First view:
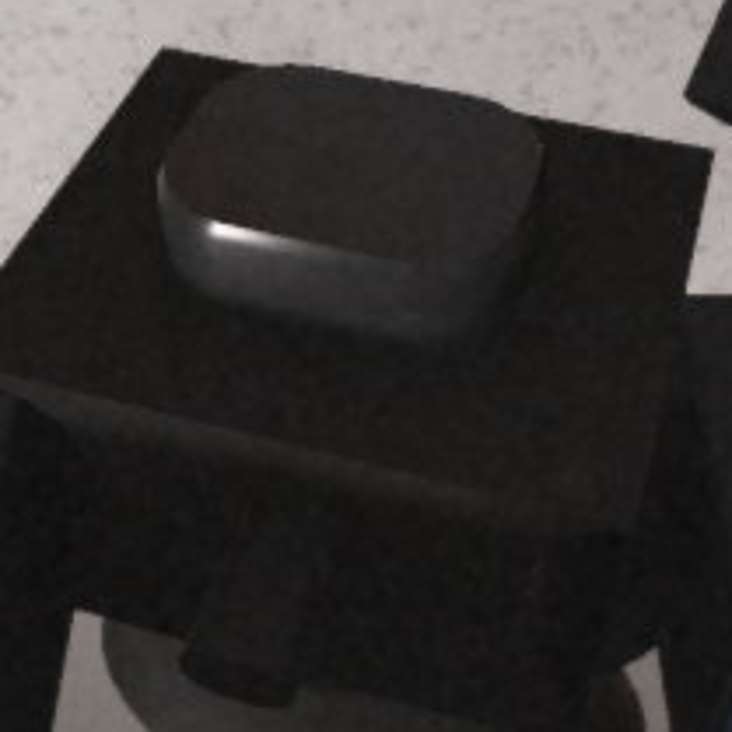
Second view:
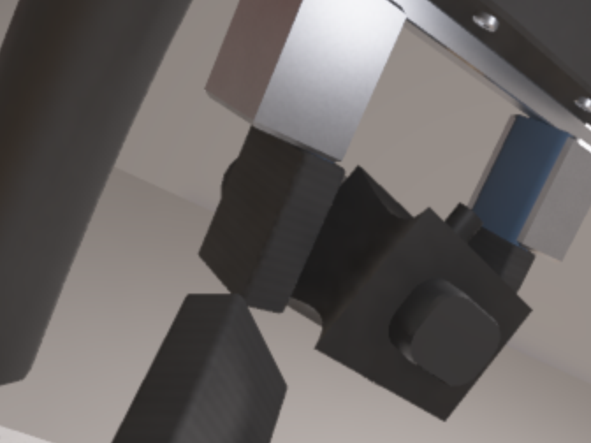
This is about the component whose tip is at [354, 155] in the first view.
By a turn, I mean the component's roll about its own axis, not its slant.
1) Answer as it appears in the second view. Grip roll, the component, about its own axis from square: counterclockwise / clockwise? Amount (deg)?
clockwise, 17 degrees

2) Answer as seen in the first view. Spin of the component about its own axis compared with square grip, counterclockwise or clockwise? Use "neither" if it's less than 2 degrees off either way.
clockwise

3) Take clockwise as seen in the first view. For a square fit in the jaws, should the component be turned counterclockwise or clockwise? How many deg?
counterclockwise, 17 degrees
